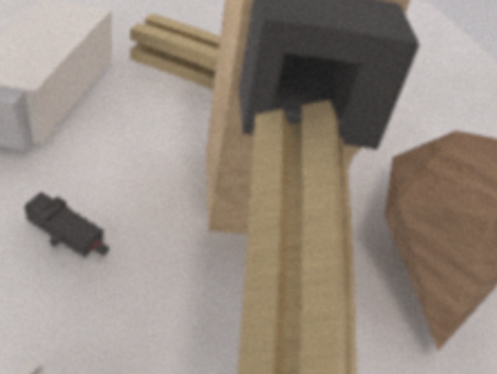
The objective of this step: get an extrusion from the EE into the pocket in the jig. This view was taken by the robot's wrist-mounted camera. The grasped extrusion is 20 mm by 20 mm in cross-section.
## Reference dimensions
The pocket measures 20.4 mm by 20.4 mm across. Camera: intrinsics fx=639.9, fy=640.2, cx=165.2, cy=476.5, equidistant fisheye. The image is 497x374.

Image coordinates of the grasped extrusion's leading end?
[302, 135]
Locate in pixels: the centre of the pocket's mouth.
[316, 88]
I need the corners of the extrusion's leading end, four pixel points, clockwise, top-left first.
[255, 115], [329, 100], [347, 155], [278, 167]
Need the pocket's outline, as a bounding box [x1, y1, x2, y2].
[272, 54, 361, 120]
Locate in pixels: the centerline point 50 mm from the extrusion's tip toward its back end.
[303, 276]
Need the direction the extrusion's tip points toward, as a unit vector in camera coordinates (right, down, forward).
[0.12, -0.94, 0.33]
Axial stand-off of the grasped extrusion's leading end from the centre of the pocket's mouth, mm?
11 mm
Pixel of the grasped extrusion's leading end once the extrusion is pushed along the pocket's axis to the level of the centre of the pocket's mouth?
[298, 110]
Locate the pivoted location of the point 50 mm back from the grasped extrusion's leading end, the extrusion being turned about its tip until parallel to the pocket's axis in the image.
[326, 280]
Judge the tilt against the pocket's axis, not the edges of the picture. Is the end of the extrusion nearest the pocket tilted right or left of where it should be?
right
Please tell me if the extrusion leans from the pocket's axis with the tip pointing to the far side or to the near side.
far side
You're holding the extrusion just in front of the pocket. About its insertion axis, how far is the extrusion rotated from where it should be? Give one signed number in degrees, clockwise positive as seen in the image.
-28°
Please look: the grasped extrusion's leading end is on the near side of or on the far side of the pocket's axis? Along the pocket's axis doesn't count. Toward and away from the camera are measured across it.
far side
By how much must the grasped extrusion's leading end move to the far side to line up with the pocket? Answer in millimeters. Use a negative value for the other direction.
-7
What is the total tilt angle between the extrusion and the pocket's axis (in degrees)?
6 degrees
